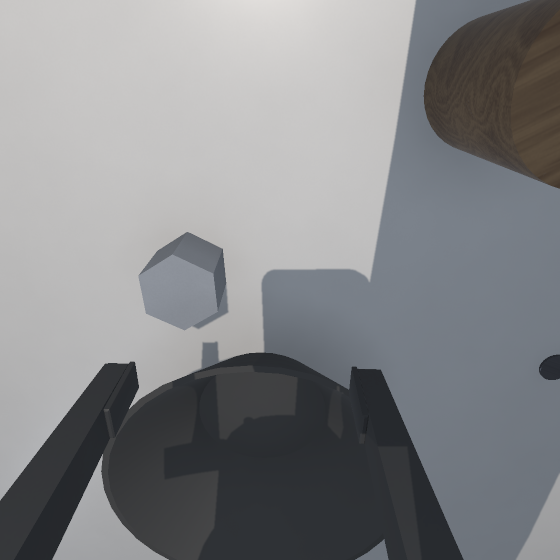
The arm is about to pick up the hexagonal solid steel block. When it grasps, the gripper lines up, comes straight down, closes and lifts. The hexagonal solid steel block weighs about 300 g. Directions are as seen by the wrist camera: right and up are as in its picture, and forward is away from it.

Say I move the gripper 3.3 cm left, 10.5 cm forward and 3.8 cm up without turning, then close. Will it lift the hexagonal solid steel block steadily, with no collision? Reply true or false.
true

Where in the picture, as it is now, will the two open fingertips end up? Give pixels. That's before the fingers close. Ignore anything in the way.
[143, 258] and [254, 260]

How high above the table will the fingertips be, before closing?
1.4 cm

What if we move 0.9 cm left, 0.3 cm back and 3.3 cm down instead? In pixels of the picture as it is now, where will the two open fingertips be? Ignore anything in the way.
[100, 500] and [318, 505]

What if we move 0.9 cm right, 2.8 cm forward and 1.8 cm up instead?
[190, 302] and [362, 306]

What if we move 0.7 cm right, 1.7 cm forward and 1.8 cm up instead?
[178, 307] and [363, 311]

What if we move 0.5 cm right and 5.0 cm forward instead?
[193, 345] and [341, 349]
